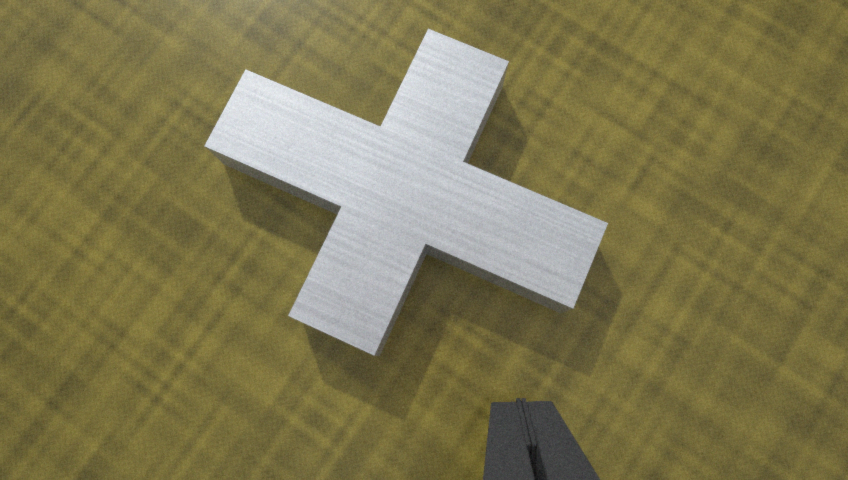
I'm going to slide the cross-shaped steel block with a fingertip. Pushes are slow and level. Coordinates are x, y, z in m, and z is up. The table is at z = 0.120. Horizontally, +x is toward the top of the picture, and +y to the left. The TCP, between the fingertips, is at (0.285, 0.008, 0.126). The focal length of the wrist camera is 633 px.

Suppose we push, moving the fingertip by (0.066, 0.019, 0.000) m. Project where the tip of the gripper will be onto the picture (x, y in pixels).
(431, 126)

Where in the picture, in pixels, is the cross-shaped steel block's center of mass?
(404, 192)

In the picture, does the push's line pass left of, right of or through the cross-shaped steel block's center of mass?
Right of it

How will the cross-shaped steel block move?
It slides, and turns counterclockwise by about 35° (seen from above).
